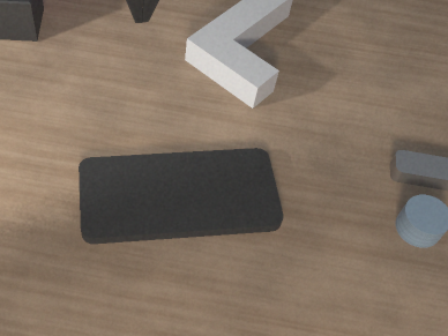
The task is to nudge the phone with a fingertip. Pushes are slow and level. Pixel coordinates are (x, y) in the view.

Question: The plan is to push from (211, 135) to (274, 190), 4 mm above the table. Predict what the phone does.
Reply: It slides, and turns clockwise by about 25° (seen from above).
